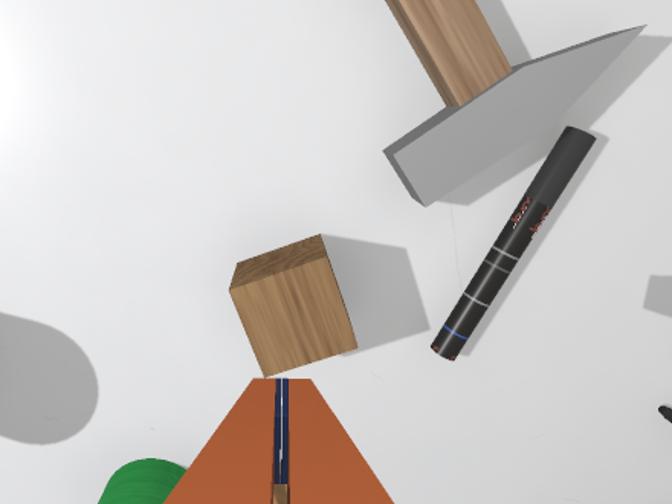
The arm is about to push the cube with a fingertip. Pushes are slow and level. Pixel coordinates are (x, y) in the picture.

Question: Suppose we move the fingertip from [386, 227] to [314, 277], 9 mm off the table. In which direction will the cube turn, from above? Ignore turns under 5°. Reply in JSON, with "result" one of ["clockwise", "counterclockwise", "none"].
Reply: {"result": "none"}
